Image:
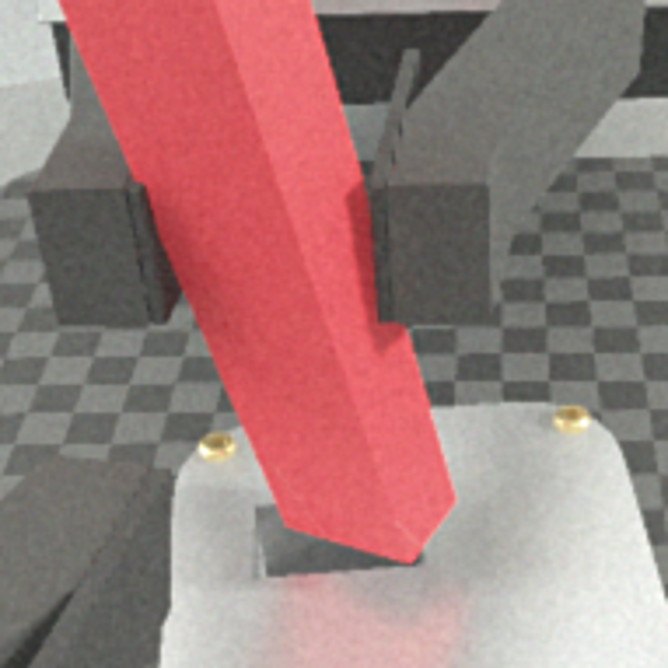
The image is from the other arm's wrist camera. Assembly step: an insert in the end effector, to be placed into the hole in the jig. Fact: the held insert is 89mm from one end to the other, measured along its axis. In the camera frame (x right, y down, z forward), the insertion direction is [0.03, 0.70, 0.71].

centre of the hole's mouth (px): (337, 534)
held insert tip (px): (370, 513)
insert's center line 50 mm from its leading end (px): (232, 136)
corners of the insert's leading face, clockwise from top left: (334, 468), (456, 500), (410, 563), (286, 526)
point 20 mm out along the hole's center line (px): (323, 405)
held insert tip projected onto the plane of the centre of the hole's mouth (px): (373, 543)
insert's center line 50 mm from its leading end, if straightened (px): (337, 115)

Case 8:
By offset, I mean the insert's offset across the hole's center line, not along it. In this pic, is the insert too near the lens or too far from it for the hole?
Too near

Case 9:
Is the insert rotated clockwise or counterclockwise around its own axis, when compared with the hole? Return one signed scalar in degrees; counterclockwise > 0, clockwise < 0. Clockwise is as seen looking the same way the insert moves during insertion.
-36

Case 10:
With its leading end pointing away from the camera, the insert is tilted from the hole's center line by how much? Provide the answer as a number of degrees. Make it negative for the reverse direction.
+1

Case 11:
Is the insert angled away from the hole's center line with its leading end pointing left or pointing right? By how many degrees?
right, 11 deg

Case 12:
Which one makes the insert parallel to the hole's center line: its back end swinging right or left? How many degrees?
right, 11 deg

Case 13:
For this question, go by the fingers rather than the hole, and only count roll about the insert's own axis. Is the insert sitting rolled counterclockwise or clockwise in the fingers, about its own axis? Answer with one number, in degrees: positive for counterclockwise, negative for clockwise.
-28
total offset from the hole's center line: 5 mm
